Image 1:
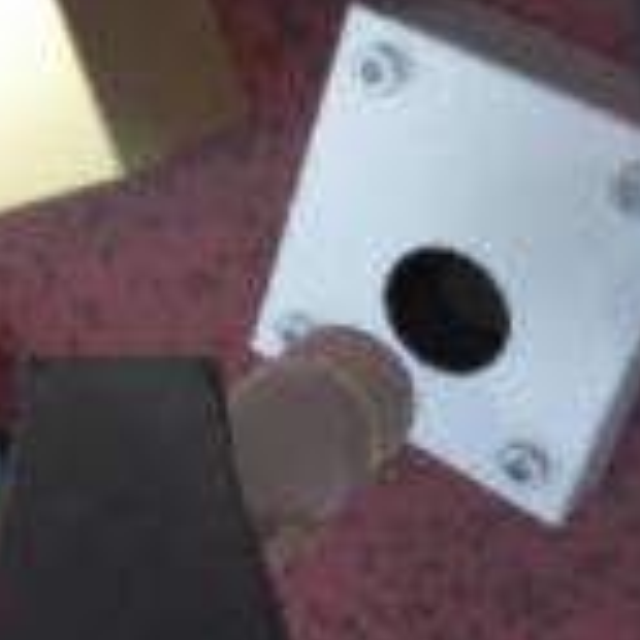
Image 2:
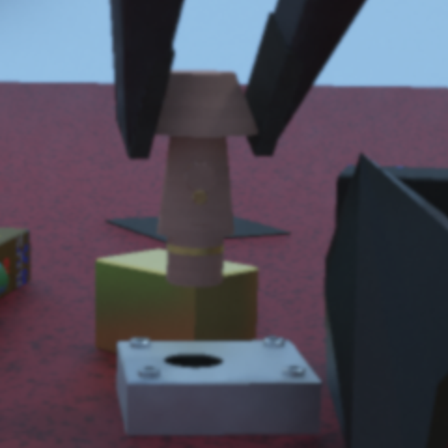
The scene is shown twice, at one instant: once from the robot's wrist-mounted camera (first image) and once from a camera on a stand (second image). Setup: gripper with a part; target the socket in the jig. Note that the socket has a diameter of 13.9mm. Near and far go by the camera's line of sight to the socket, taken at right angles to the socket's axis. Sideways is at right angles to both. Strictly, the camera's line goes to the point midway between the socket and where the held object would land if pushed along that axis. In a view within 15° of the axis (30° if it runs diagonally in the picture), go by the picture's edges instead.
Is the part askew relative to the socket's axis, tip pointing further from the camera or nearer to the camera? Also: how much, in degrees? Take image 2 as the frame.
1° further
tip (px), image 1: (354, 387)
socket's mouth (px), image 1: (445, 311)
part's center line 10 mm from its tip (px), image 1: (302, 432)
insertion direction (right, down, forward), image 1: [0.60, -0.29, 0.75]
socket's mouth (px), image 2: (193, 360)
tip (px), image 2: (194, 281)
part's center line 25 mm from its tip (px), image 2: (197, 178)
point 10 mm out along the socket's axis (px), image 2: (194, 320)
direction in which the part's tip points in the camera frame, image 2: [-0.01, 0.98, 0.21]
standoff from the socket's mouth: 2.0 cm
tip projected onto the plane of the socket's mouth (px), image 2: (193, 360)
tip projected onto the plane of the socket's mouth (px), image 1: (444, 312)
